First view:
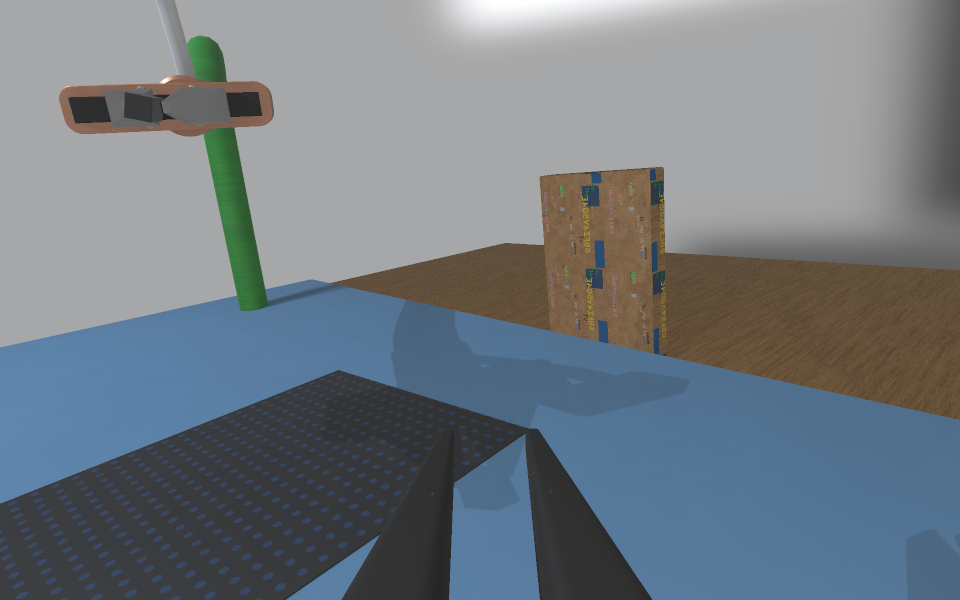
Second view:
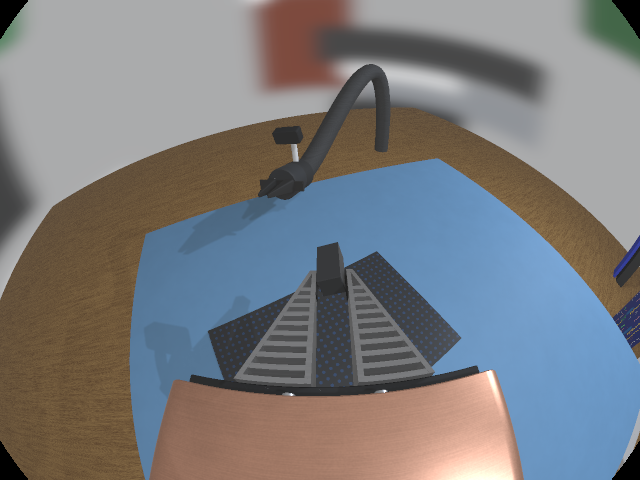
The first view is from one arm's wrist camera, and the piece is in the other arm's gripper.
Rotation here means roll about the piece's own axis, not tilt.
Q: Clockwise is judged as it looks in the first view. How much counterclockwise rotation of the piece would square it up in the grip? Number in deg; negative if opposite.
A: 15
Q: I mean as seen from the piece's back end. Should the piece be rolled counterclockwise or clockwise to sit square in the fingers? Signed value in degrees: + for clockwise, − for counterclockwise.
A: 15
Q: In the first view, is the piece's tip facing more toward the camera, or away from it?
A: toward
